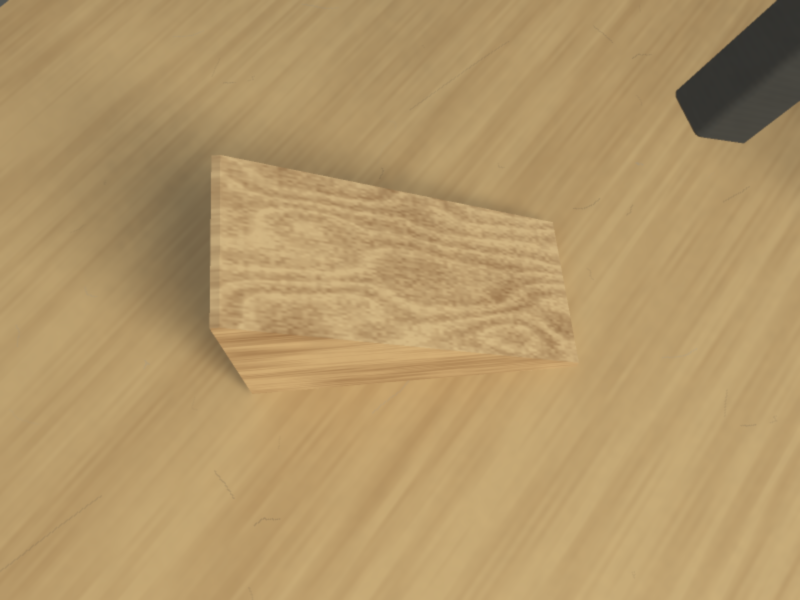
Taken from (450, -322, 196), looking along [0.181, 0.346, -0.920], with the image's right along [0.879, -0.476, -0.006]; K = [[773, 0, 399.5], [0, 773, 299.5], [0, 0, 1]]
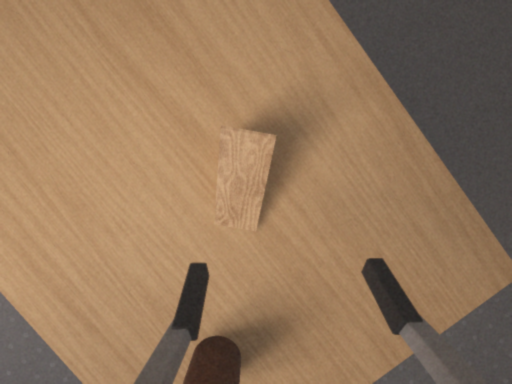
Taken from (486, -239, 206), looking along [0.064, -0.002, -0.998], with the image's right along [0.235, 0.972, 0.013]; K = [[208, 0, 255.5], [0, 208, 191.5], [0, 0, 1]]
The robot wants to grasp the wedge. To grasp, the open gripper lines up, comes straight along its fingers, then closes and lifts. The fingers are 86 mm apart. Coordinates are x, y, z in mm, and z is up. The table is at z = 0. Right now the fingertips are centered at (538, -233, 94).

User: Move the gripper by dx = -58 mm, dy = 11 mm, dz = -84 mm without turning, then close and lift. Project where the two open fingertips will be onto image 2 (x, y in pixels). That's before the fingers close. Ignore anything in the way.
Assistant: (224, 169) and (315, 167)

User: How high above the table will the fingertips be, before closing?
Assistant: 11 mm

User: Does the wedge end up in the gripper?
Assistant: No.

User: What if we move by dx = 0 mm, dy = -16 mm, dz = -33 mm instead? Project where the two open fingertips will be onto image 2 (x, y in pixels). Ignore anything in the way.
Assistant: (196, 254) and (317, 251)

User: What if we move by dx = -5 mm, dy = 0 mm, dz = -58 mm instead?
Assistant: (222, 233) and (325, 230)

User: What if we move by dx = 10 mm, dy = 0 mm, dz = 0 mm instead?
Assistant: (212, 287) and (366, 283)

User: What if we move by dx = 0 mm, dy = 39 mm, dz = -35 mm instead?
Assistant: (270, 235) and (389, 232)
